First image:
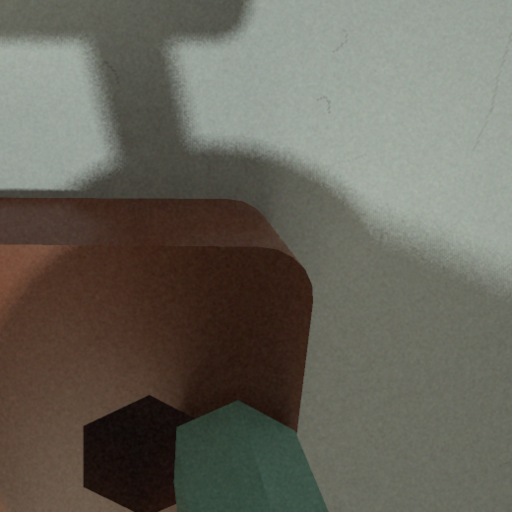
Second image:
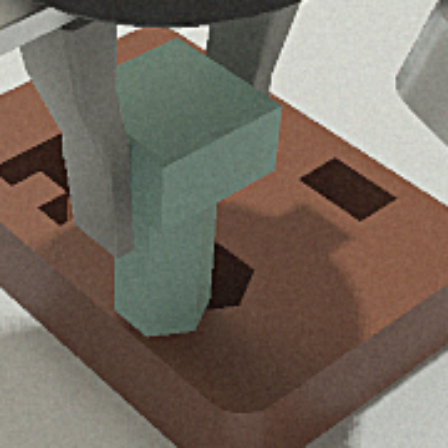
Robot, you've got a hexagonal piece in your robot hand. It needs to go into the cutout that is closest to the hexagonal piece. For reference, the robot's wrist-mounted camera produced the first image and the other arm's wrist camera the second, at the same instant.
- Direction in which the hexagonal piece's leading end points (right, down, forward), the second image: [-0.01, 0.70, 0.71]

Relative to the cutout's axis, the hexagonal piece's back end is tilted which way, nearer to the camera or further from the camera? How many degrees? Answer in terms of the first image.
0°
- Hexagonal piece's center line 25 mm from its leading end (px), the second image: (165,232)
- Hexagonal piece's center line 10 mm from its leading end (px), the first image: (242,496)
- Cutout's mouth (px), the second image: (202,276)

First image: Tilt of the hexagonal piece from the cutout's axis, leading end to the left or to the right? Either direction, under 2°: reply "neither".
neither
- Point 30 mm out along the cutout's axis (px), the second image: (206,191)
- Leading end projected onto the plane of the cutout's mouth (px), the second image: (162,309)
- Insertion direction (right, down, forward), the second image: [0.01, 0.69, 0.72]
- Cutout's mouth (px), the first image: (147,458)
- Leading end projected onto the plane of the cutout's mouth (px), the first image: (231,450)
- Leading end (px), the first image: (233,457)
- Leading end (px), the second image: (162,304)

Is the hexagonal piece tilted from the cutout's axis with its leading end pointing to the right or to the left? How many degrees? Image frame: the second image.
1° left
